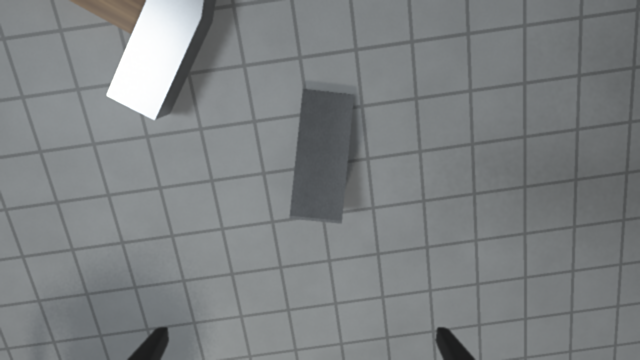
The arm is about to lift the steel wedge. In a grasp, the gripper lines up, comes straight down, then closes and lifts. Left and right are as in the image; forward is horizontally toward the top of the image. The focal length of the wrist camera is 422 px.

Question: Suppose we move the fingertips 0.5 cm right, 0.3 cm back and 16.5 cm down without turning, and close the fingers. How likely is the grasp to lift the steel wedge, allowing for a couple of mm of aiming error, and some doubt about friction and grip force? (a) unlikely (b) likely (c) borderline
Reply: c

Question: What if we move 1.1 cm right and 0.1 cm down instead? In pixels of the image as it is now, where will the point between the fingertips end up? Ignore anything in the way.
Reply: [346, 332]

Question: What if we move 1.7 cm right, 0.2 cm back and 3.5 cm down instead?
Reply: [352, 276]

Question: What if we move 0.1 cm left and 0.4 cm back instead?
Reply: [302, 348]

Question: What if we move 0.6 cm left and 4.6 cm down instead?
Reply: [289, 257]

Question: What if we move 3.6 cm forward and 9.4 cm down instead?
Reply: [304, 138]

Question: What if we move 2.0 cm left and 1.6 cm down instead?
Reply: [236, 301]
